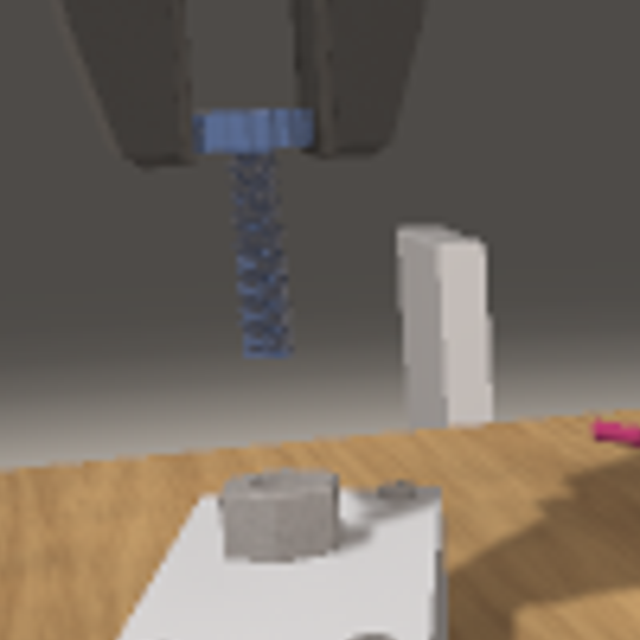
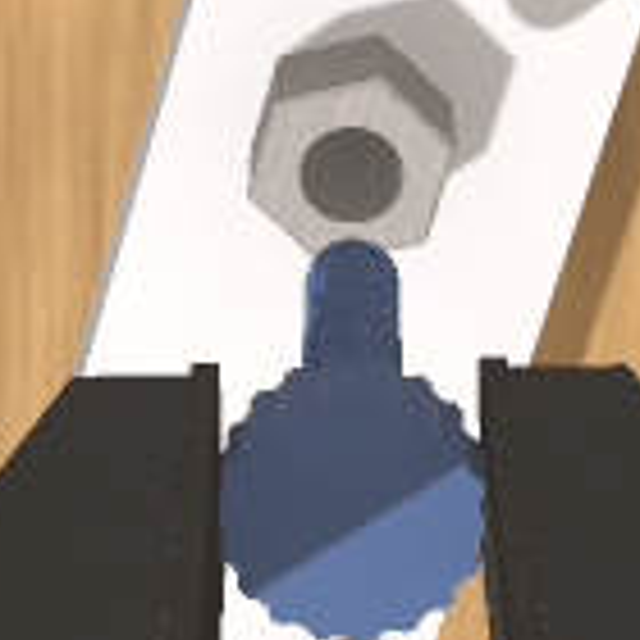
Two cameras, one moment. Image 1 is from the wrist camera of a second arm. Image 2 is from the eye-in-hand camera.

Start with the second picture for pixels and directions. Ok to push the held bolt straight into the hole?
Yes. It's lined up and straight, so guide it straight in.
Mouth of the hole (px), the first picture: [279, 481]
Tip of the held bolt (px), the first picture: [269, 355]
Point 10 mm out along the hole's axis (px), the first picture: [273, 396]
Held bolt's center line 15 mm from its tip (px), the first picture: [257, 222]
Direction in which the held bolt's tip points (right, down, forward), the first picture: [0.05, 0.97, 0.22]
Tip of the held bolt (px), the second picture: [352, 279]
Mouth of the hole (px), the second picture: [351, 175]
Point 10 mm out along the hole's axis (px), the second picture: [352, 244]
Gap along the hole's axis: 14.7 mm
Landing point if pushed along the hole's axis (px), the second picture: [350, 175]
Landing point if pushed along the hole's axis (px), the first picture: [278, 481]
